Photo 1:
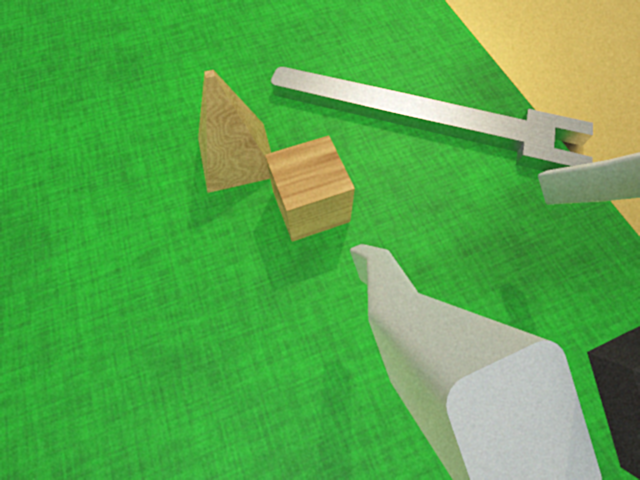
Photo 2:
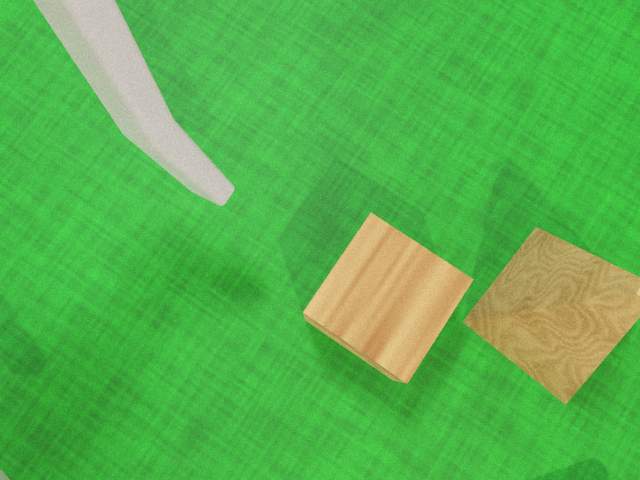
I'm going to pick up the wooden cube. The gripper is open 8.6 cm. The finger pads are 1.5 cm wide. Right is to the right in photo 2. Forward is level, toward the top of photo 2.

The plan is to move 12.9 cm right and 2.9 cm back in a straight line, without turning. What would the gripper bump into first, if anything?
The wooden pyramid
